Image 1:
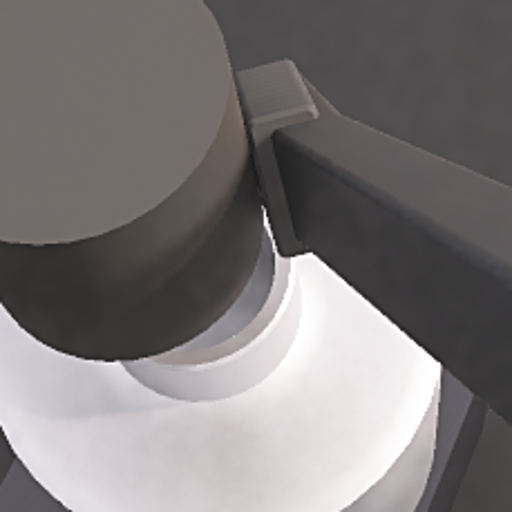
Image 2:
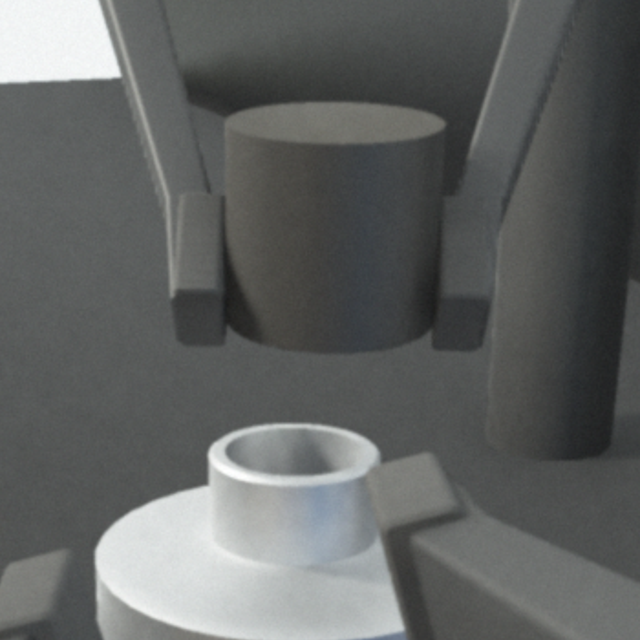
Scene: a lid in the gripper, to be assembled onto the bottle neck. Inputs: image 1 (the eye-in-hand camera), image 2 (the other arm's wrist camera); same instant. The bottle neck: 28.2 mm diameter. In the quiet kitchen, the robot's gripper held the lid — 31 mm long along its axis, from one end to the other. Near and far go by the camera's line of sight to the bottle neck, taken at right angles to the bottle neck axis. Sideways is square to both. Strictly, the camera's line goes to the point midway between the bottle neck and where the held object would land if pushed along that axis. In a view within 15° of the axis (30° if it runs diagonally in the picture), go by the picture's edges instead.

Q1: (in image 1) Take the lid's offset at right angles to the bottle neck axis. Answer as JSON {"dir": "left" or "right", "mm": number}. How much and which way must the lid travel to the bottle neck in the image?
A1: {"dir": "right", "mm": 5}
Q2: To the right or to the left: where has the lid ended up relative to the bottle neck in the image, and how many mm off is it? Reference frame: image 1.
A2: To the left, 5 mm
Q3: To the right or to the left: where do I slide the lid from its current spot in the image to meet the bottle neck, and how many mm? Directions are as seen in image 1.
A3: To the right, 5 mm
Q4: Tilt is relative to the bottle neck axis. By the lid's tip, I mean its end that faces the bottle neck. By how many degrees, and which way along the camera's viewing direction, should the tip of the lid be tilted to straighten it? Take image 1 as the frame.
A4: 2.2° away from the camera
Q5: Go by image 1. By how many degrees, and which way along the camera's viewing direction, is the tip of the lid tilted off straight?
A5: 2.2° toward the camera
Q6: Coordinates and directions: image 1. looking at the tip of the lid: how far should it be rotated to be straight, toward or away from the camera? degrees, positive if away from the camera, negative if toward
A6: +2.2°
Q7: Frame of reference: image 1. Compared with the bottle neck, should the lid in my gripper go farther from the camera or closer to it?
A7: It should go farther from the camera.
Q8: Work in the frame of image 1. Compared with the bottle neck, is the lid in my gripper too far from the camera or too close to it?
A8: It's too close to the camera.
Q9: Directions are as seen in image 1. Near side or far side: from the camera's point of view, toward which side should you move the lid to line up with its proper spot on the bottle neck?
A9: Far side
